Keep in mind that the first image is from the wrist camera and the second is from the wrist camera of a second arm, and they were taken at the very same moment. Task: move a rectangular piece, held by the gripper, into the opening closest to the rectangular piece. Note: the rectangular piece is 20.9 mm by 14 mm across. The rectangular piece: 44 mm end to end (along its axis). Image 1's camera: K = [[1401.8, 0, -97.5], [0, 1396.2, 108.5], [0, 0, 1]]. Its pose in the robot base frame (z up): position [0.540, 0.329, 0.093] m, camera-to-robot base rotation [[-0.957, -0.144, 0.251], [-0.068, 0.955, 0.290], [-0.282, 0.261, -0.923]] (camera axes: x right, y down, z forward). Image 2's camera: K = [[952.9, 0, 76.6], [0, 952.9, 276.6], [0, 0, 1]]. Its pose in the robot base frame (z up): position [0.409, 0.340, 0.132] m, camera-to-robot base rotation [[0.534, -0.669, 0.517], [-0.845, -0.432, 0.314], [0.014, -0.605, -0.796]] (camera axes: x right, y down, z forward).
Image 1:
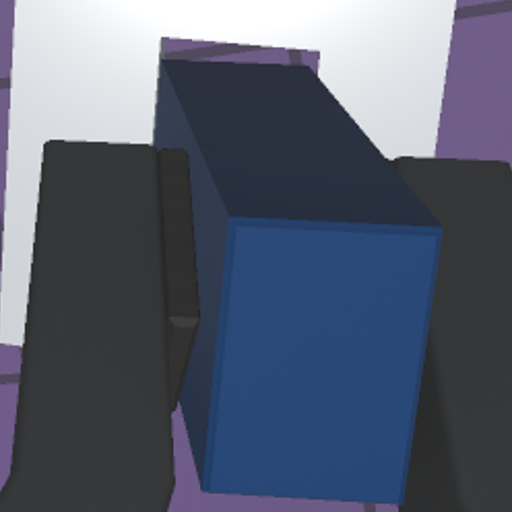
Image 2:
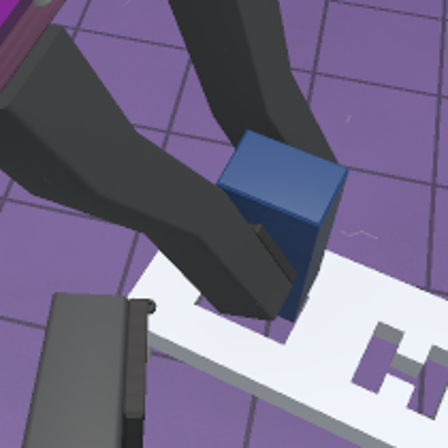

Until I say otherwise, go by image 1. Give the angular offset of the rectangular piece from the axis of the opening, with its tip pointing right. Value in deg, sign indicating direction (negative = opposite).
-12.2
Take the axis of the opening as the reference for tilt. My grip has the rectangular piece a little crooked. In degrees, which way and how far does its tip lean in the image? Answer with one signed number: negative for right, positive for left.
12.2°
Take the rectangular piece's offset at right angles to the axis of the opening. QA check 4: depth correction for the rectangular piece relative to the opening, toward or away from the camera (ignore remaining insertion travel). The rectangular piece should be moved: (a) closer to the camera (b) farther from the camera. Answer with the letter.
b
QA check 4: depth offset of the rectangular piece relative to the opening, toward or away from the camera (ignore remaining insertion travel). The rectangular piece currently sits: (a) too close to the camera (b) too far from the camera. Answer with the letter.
a
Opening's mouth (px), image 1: (229, 149)
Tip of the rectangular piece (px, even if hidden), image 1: (223, 163)
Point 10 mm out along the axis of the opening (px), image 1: (222, 179)
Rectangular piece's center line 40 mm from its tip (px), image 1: (306, 340)
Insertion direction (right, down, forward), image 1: [0.28, -0.26, 0.92]
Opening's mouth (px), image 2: (252, 300)
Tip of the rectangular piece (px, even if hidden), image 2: (263, 280)
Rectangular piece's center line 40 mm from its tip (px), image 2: (280, 187)
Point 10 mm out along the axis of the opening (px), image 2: (259, 274)
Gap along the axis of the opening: 8.8 mm
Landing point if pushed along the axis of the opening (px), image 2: (257, 302)
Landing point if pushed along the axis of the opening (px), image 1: (229, 138)
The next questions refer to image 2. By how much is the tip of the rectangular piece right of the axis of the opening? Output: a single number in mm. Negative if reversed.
1.2
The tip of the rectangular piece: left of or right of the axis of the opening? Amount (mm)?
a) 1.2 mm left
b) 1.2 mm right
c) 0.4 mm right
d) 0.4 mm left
b
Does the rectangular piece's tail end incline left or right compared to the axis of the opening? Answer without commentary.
Left
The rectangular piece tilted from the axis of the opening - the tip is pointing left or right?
Right
